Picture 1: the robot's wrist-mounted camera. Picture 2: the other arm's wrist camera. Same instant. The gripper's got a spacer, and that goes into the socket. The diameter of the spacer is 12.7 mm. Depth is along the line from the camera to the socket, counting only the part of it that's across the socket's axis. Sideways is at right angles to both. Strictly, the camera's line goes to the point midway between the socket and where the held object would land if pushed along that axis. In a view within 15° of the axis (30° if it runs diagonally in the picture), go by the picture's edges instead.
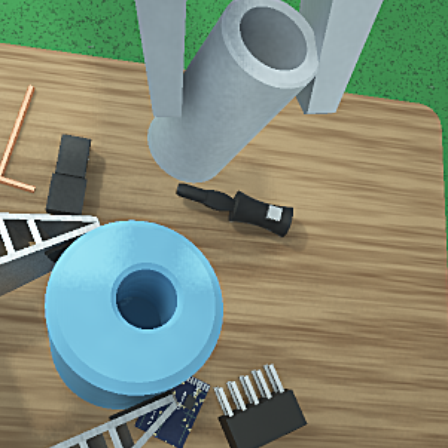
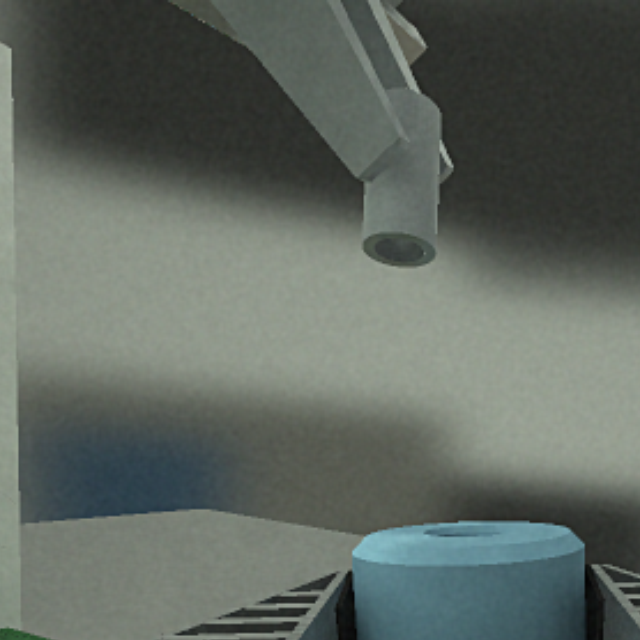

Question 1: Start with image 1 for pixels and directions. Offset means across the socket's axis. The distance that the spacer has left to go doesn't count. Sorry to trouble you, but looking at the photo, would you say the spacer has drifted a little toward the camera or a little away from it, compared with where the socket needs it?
away
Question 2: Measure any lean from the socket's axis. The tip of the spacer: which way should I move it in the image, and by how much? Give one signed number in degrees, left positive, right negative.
-11°
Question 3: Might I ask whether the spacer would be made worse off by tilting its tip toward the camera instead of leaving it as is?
Yes
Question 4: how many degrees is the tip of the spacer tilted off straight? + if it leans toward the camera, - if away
+5°
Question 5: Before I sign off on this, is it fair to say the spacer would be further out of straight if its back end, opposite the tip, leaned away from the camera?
Yes
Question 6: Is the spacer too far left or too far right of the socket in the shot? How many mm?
Left, 4.8 mm
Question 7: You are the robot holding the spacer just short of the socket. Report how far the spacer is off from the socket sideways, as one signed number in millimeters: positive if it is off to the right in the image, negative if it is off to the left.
-4.8 mm
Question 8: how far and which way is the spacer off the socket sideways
4.8 mm left
